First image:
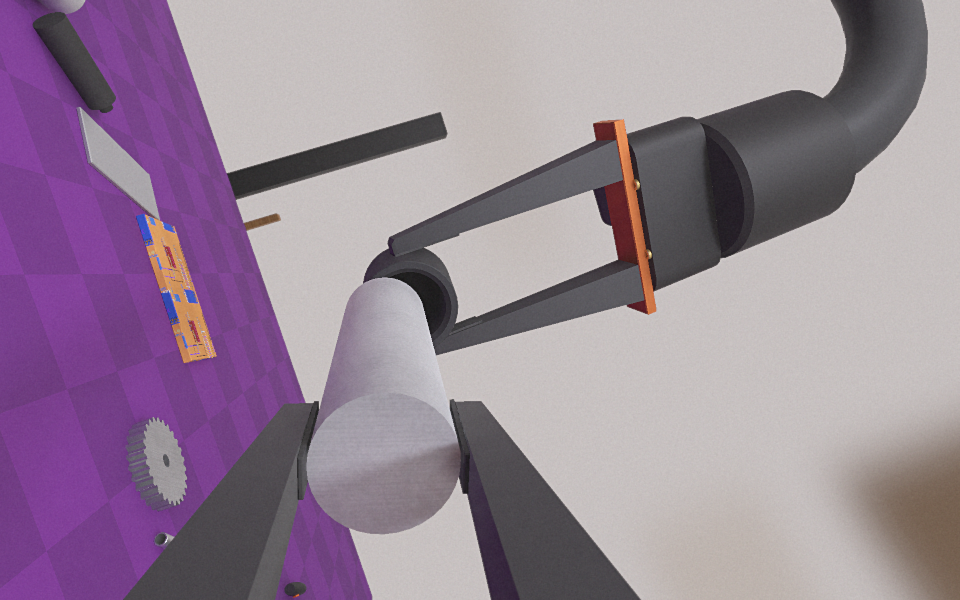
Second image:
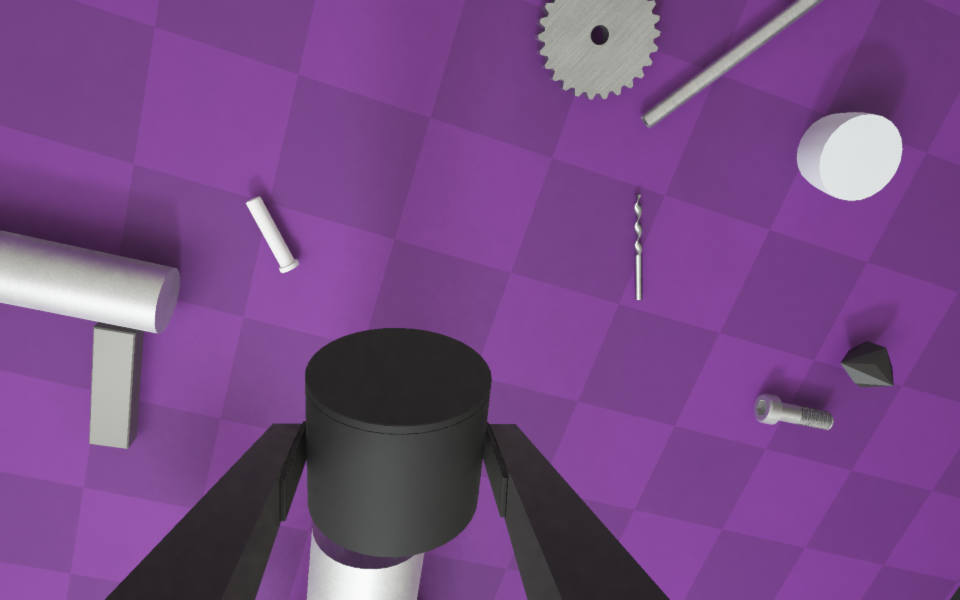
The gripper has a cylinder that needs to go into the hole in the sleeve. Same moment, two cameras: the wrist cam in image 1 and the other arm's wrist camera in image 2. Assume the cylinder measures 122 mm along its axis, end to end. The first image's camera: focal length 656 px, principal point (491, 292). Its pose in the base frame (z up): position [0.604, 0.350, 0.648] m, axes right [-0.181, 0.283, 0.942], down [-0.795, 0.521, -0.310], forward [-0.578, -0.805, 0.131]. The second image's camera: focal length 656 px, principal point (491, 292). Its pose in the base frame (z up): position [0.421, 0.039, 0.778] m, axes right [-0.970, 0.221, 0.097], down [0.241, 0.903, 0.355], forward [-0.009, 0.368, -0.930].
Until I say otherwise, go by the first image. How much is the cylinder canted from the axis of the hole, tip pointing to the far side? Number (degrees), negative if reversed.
4
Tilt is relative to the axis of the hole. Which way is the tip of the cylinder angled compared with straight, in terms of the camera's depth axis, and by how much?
Away from the camera, 4°
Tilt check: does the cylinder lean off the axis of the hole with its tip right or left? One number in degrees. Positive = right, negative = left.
0
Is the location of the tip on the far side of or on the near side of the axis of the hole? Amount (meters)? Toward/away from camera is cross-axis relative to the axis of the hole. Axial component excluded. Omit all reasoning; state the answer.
0.003 m to the near side
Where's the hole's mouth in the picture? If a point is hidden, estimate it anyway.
(409, 308)
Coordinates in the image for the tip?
(384, 316)
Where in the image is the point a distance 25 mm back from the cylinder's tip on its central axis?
(384, 333)
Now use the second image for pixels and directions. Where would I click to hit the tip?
(371, 525)
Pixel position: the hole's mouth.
(394, 493)
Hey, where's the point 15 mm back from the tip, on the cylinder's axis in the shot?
(365, 569)
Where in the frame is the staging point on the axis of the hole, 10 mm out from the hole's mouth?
(392, 525)
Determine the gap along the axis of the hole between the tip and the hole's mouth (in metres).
0.018
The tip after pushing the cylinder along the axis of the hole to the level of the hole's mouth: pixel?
(372, 468)
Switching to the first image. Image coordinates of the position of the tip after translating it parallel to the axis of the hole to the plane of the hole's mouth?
(385, 302)
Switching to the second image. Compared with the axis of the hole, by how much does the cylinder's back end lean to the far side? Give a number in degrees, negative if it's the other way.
-1
